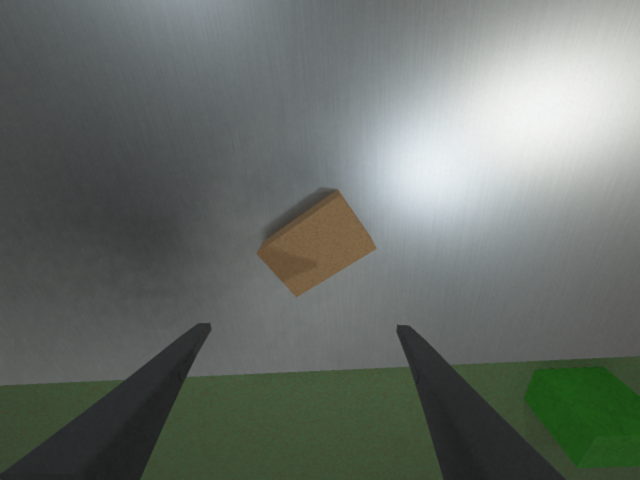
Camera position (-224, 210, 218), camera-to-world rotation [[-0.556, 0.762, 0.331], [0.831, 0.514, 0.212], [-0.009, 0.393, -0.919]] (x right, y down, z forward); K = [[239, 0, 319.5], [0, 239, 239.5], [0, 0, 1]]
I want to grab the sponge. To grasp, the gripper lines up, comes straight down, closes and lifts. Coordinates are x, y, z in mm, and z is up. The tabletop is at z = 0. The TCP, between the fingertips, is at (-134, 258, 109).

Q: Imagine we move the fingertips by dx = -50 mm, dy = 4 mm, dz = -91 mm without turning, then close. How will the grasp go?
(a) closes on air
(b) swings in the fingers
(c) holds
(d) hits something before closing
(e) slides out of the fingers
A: e

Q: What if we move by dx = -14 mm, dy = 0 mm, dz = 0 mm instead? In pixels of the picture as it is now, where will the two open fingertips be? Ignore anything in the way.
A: (221, 309) and (413, 311)

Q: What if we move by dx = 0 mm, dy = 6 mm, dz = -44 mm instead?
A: (242, 287) and (385, 288)

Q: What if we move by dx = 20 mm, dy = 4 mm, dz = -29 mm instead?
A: (222, 317) and (372, 318)

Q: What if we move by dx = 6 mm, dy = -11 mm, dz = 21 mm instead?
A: (168, 353) and (384, 356)
